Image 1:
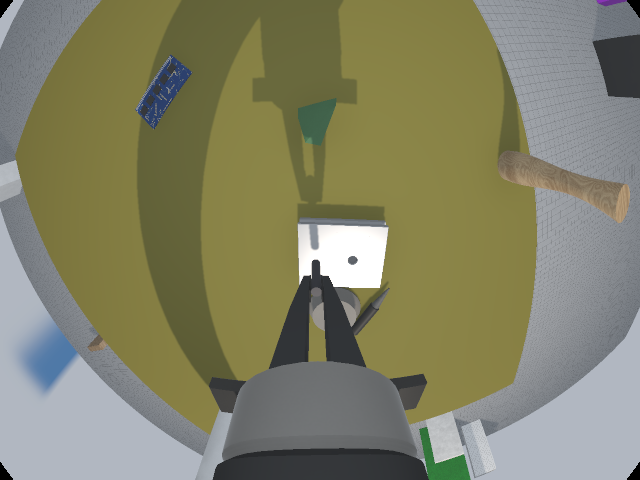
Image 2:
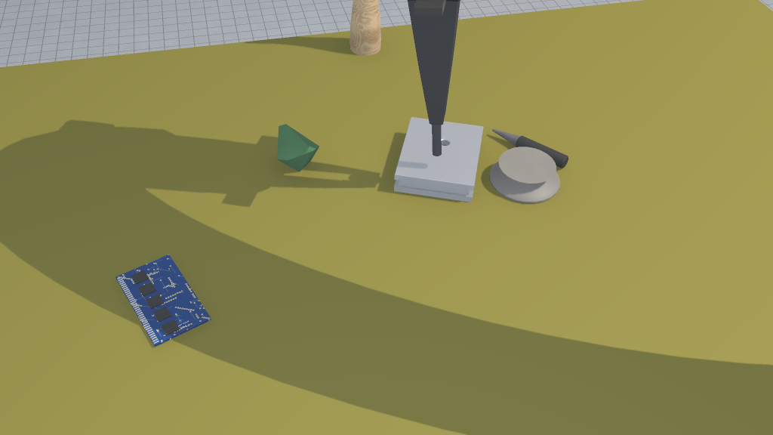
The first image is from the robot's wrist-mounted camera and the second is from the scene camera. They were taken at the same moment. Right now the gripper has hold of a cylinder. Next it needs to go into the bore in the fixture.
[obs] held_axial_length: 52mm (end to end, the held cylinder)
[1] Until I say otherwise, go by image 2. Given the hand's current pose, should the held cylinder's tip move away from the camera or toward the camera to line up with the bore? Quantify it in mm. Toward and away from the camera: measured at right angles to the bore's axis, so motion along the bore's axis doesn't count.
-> Away, 33.9 mm
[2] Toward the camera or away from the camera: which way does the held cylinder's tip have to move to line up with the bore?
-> Away
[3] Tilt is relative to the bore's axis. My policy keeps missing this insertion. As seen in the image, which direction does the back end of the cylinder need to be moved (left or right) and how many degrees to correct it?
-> Right, 5 degrees
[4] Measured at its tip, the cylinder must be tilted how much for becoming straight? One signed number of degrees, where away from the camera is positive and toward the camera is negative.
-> +5°
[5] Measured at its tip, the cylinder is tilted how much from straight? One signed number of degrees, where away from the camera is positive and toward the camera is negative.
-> -5°
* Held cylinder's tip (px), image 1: [315, 263]
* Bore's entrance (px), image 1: [352, 260]
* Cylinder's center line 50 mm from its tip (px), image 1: [316, 290]
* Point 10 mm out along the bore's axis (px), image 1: [353, 265]
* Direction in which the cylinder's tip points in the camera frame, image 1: [-0.02, -0.30, 0.95]
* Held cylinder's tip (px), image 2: [436, 153]
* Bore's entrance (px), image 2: [444, 142]
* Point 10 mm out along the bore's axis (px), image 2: [445, 133]
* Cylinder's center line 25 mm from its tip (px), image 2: [436, 127]
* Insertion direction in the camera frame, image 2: [-0.02, 0.72, 0.69]
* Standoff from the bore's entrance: 13.5 mm
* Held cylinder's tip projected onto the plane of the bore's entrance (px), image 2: [435, 166]
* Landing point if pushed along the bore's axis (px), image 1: [316, 256]
